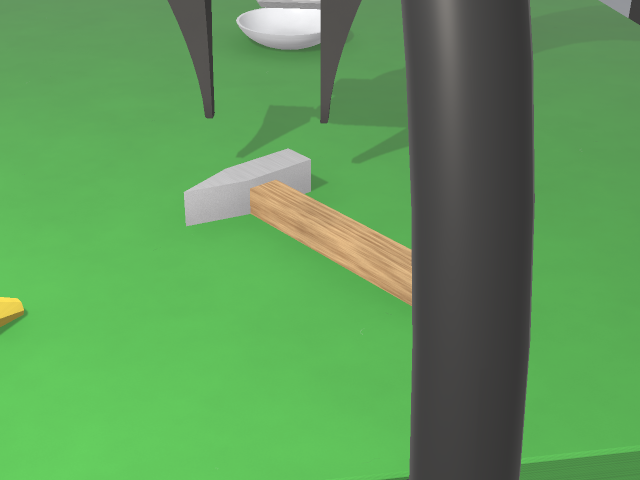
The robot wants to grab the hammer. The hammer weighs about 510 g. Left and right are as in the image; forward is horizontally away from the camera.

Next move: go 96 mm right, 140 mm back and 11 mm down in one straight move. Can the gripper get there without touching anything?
Yes
